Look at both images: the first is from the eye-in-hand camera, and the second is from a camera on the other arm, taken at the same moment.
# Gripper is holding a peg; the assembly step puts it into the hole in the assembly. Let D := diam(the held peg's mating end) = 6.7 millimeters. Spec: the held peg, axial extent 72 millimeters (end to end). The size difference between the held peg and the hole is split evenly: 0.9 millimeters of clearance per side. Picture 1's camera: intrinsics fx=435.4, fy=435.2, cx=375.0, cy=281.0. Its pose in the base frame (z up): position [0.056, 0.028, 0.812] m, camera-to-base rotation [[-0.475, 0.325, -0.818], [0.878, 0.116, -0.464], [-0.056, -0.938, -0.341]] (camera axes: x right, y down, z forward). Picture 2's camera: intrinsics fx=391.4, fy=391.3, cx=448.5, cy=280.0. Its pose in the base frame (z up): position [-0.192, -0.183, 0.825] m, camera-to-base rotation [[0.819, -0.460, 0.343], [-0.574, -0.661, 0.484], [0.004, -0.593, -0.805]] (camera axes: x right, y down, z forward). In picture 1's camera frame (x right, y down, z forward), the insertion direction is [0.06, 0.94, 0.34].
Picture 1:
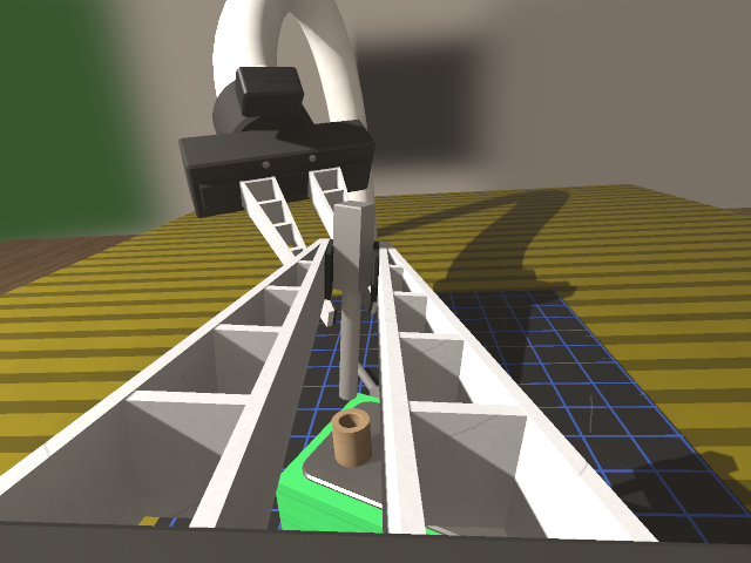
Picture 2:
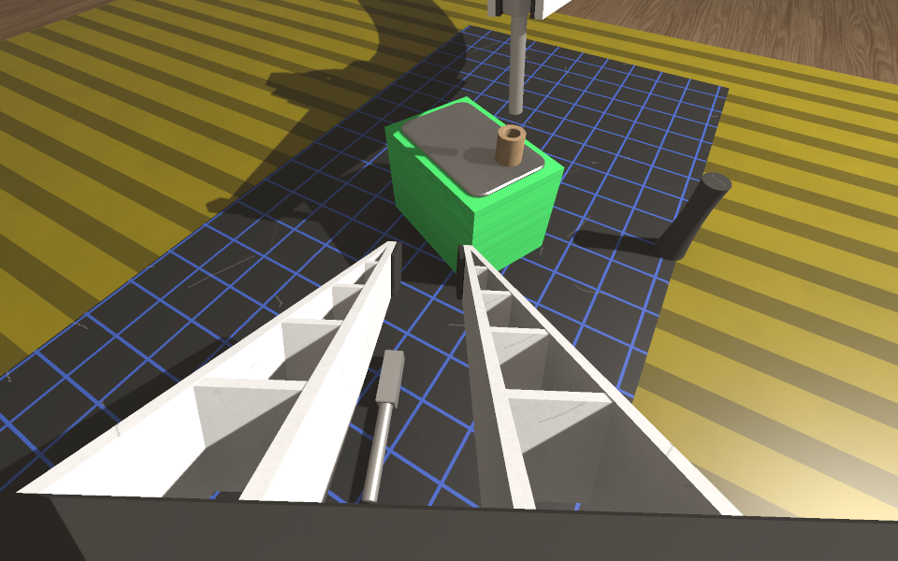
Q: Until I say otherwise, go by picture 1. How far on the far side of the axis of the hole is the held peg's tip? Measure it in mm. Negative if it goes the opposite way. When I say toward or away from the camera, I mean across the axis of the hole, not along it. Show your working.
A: Picture 1: lower end at [348, 395], hole at [350, 420]
Picture 2: lower end at [515, 111], hole at [512, 132]
Let g be the gap along the axis, d the offset away from picture 1's camera, and s the offset to the right in picture 1
s ≈ -0.1 mm
In picture 1 it looks 8.8 mm out along the axis: 0.8 g + 0.61 d = 8.8
In picture 2 it looks 9.8 mm out along the axis: 0.84 g - 0.53 d + 0.09 s = 9.8
Solving: g = 11.4 mm, d = -0.5 mm
Answer: -0.5
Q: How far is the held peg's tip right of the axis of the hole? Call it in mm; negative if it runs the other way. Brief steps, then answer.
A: Lower end at [348, 395], hole at [350, 420]
Gap along the axis ≈ 11.4 mm
Pushed straight in, it lands at [350, 420]
Its miss has a component of 0.2 px left
Scale that way ≈ 2.62 px/mm
Offset = 0.2 / 2.62 = 0.1 mm
Answer: -0.1
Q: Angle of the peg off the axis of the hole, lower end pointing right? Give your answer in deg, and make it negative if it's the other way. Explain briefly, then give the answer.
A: Lower end at [348, 395]
50 mm back along its center line: [352, 268]
If it were straight, that would be at [336, 268]
The difference has a component of 16.1 px right
At about 2.99 px/mm, that's 16.1 / 2.99 = 5.4 mm
Its upper end leans asin(5.4 / 50) = 6° that way, so its lower end points left
Answer: -6
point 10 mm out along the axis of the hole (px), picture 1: [348, 398]
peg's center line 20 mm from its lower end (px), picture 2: [517, 70]
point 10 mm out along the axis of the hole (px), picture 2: [514, 114]
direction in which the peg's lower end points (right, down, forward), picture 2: [0.09, 0.63, 0.77]
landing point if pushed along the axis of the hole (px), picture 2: [512, 132]
